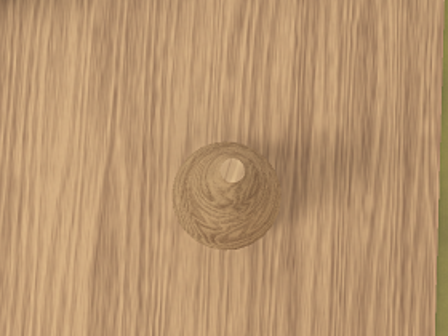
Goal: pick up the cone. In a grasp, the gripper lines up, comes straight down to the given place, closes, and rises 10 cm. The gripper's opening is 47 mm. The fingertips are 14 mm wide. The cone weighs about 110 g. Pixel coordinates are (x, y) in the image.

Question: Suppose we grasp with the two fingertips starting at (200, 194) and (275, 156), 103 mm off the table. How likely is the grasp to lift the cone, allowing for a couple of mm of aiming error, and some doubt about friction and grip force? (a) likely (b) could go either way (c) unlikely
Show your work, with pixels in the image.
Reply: Way in: clear.
The fingers overlap it by 20 mm from their tips.
Width at the pads: 22 mm
Once gripped, the pads press on it about 15° from head-on.
Weight: about 110 g
Center of mass: (228, 188), 2 mm horizontally from the middle of where it's gripped
The pads can hold that.
Answer: a
